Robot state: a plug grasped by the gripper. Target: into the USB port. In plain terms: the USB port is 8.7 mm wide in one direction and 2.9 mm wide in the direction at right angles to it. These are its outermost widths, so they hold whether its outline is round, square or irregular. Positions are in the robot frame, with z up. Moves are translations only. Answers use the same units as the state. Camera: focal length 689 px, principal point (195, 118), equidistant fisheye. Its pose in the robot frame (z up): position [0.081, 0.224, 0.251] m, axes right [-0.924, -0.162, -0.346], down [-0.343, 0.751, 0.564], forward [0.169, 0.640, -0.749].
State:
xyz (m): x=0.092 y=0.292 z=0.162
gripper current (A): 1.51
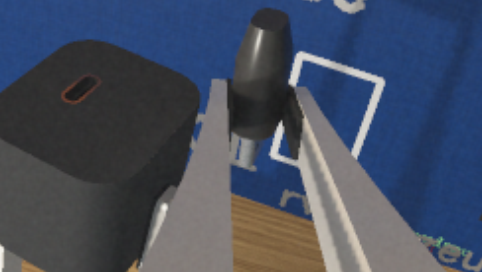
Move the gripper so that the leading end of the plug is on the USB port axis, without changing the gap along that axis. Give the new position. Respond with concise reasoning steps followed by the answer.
Now at x=0.092 y=0.292 z=0.162
Move by x=0.033 y=0.000 z=-0.001
x: 0.092 + 0.033 = 0.125
y: 0.292 + 0.000 = 0.292
z: 0.162 - 0.001 = 0.161
So: x=0.125 y=0.292 z=0.161
